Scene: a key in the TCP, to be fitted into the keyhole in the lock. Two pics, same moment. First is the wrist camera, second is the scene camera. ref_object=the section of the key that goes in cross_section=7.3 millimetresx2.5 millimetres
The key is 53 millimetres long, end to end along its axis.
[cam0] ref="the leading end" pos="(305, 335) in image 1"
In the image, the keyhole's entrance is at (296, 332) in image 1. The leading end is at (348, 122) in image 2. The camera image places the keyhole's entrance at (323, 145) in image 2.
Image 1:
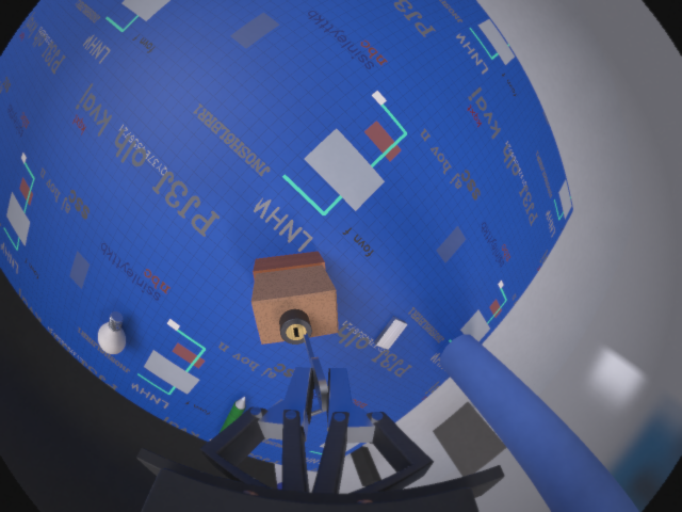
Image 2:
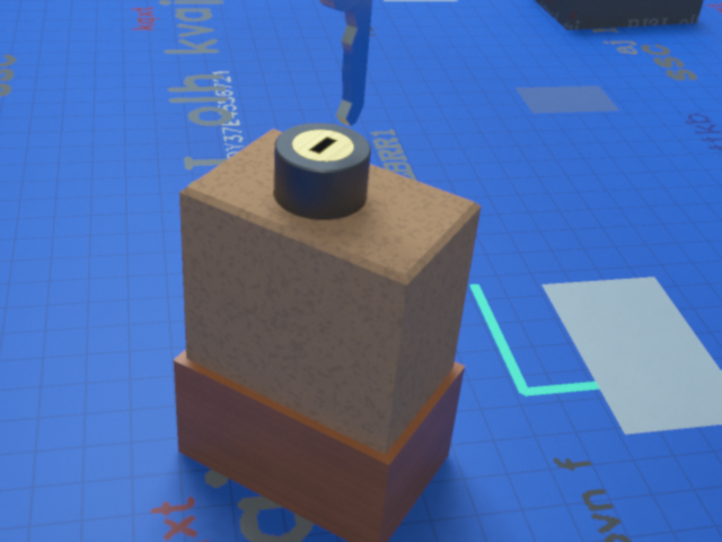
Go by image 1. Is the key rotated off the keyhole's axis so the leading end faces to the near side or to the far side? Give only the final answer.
Near side

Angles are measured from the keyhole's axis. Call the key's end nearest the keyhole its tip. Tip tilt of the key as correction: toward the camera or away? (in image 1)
As correction, the tip should be tilted 4° away from the camera.

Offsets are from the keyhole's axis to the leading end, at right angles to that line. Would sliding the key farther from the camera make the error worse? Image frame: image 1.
No

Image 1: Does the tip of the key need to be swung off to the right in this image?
Yes.

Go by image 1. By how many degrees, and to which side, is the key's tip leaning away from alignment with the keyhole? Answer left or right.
2 degrees, left

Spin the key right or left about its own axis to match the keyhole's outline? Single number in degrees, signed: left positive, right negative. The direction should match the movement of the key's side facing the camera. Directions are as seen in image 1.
3

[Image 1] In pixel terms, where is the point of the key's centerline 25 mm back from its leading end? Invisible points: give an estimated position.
(313, 363)

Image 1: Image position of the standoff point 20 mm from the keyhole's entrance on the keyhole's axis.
(299, 351)

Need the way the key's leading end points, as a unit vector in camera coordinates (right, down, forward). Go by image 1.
[-0.29, -0.36, 0.89]

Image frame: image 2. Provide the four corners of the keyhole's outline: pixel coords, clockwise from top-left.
(307, 150), (326, 136), (338, 140), (319, 154)

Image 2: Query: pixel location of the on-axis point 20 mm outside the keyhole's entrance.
(327, 61)

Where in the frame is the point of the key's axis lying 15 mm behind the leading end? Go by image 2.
(353, 60)

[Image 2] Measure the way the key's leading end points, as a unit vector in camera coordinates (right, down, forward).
[-0.07, 0.76, 0.64]

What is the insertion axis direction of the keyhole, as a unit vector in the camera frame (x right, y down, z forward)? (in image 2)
[-0.08, 0.80, 0.59]

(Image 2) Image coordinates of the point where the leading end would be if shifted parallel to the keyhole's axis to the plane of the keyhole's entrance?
(346, 150)

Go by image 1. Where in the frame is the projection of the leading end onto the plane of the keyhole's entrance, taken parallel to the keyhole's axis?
(303, 329)
